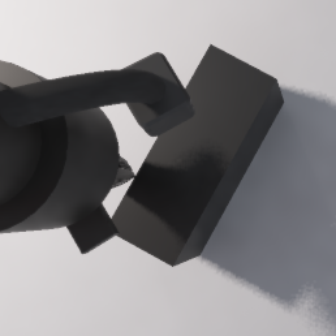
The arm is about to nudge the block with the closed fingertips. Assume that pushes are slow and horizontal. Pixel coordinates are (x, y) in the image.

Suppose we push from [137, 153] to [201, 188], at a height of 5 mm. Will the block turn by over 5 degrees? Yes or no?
Yes
